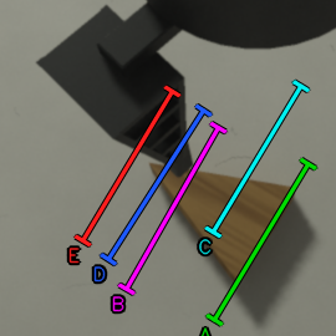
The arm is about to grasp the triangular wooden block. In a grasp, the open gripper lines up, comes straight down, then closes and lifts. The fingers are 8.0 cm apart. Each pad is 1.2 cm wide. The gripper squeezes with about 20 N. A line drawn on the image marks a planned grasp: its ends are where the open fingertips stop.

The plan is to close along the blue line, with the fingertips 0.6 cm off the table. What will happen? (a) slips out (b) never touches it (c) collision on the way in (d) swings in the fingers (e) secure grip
e
